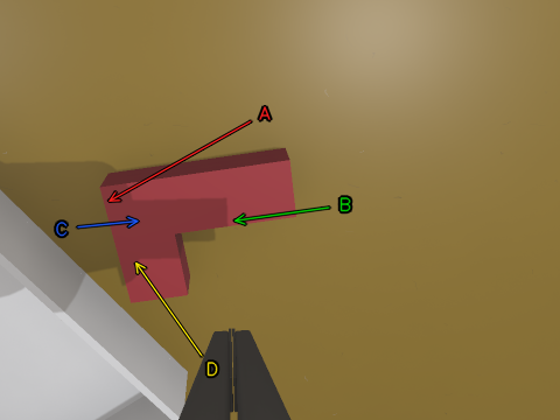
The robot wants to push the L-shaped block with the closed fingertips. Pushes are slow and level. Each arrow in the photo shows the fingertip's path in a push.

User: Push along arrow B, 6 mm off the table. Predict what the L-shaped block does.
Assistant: It slides along with almost no turn.
